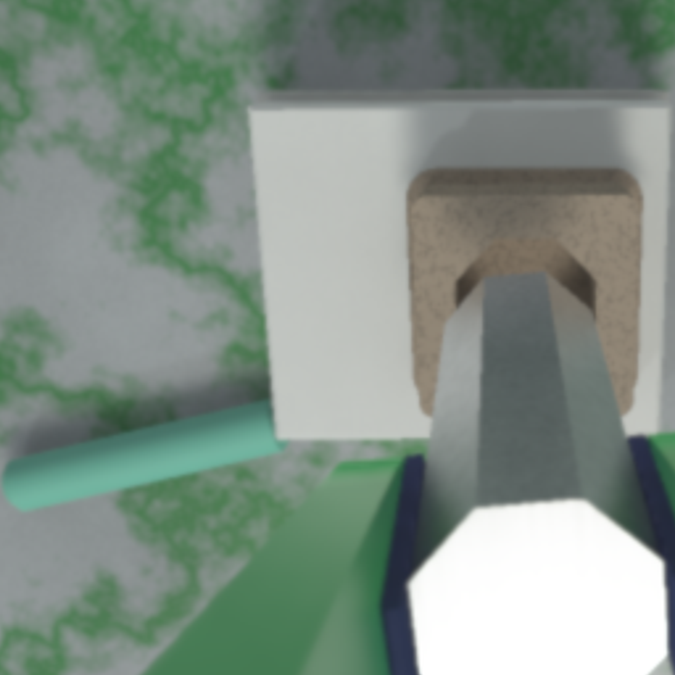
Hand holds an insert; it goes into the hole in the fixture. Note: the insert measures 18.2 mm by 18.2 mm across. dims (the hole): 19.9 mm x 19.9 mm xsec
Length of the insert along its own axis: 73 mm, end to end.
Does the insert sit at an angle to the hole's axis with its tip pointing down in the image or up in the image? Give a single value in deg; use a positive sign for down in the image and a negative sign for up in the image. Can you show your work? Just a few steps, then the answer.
Tip at (521, 347)
50 mm back along its center line: (531, 500)
If it were straight, that would be at (524, 472)
The difference has a component of 28.6 px down in the image
At about 10.69 px/mm, that's 28.6 / 10.69 = 2.7 mm
Its rear end leans asin(2.7 / 50) = 3° that way, so its tip points up in the image
So: -3

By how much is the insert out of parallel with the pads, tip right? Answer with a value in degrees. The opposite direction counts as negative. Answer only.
0

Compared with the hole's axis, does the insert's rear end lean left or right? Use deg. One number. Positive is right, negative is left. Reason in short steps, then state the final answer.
Tip at (521, 347)
50 mm back along its center line: (531, 500)
If it were straight, that would be at (524, 472)
The difference has a component of 7.4 px right
At about 11.26 px/mm, that's 7.4 / 11.26 = 0.7 mm
Its rear end leans asin(0.7 / 50) = 1° that way, so its tip points left
So: +1

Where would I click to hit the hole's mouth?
(525, 310)

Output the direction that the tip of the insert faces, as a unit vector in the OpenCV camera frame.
[-0.03, -0.43, 0.90]

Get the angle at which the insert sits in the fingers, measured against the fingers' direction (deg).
2

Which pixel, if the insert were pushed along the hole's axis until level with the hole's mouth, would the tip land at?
(520, 310)
